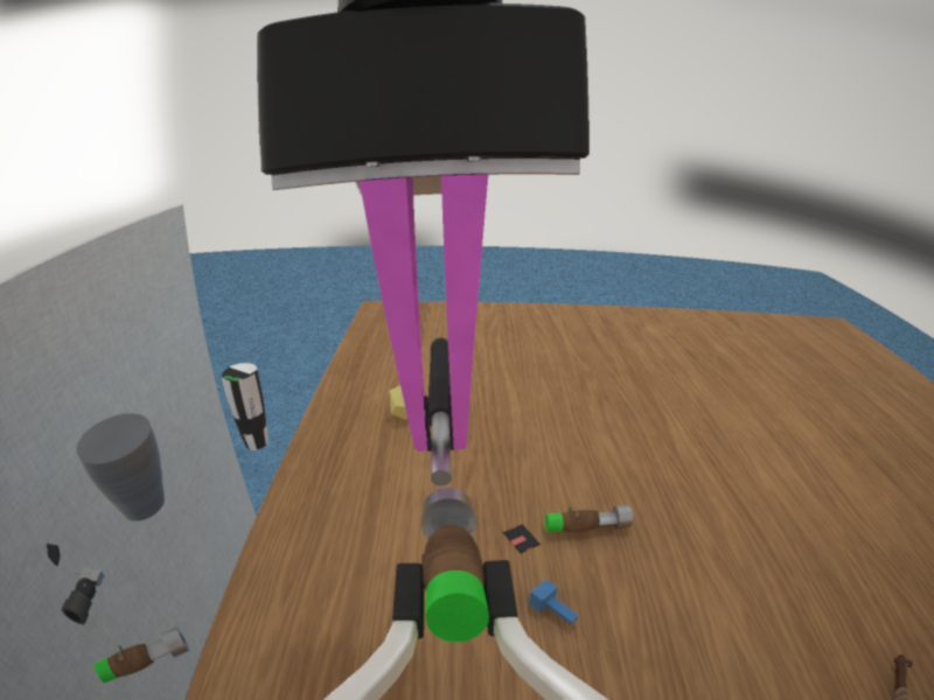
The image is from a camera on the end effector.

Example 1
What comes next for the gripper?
Swing the grasped component's tail end 20° away from the camera, pivoting on its leading end. Move the grasped component 2.4 mm left and 1.0 mm toward the camera. Then slide it straight on.

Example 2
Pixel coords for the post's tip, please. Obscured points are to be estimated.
[441, 478]

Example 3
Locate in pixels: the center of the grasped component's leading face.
[447, 510]

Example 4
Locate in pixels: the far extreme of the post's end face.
[441, 486]

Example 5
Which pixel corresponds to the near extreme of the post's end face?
[440, 470]

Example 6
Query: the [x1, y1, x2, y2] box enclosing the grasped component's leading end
[422, 487, 473, 533]

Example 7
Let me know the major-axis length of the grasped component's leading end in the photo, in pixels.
52 px

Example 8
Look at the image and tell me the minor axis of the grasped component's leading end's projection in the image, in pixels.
47 px

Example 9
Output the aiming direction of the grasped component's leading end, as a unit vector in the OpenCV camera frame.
[-0.08, -0.06, 0.99]

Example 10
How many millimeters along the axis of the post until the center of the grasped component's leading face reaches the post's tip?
18.7 mm

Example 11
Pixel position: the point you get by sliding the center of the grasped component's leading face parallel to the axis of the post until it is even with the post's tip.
[447, 480]
